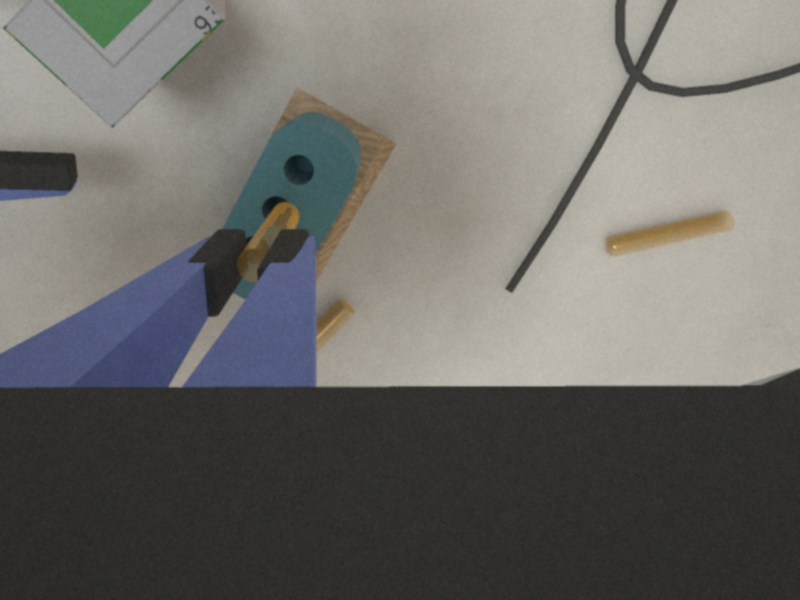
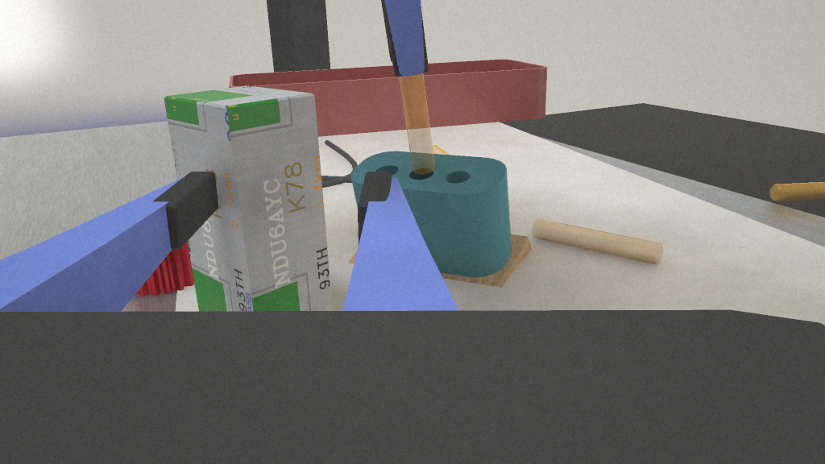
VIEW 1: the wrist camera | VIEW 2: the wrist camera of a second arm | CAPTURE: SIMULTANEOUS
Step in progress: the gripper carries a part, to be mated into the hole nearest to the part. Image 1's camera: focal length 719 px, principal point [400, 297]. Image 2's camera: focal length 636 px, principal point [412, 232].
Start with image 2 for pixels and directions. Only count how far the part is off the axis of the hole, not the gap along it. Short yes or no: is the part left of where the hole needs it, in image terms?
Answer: No
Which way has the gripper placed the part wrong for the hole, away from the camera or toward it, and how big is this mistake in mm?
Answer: Away from the camera, 3 mm.
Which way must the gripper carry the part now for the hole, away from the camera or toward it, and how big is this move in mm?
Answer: Toward the camera, 3 mm.
